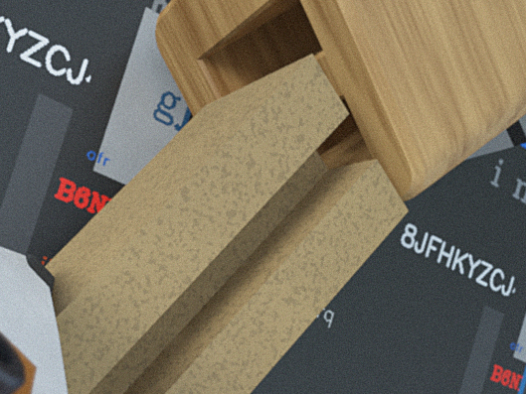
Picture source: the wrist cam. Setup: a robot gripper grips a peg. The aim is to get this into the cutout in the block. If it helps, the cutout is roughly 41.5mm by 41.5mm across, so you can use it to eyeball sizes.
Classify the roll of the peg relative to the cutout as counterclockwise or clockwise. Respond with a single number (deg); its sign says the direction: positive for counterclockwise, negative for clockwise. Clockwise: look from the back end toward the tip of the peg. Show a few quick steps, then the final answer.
Across its tip, its midline runs from [251, 83] to [341, 218]
Matched to the cutout, that would run from [247, 85] to [346, 217]
So it's rolled about 4° clockwise
Final answer: -4

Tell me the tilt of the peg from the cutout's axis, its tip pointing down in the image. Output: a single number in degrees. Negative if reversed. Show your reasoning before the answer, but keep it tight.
Tip at [298, 154]
50 mm back along its center line: [163, 298]
If it were straight, that would be at [138, 262]
The difference has a component of 44.7 px down in the image
At about 4.41 px/mm, that's 44.7 / 4.41 = 10.1 mm
Its back end leans asin(10.1 / 50) = 12° that way, so its tip points up in the image
Final answer: -12

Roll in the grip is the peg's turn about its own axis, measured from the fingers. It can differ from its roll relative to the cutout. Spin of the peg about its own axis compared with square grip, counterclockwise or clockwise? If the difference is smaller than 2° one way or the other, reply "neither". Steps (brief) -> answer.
Across its tip, its midline runs from [251, 83] to [341, 218]
Square in the fingers, that would run from [247, 85] to [346, 217]
So it's rolled about 4° clockwise
Final answer: Clockwise

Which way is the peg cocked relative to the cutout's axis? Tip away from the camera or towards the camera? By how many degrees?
Towards, 2°

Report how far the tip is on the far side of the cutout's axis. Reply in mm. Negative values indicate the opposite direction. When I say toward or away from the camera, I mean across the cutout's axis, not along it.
-9.2

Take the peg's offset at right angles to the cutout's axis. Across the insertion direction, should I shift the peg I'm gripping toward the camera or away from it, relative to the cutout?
I should shift it away from the camera.

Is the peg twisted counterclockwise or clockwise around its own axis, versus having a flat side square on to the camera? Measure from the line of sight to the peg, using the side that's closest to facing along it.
Clockwise
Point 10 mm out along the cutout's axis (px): [248, 124]
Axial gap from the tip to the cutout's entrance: 8.6 mm
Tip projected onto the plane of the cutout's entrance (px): [323, 137]
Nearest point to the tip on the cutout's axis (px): [252, 121]
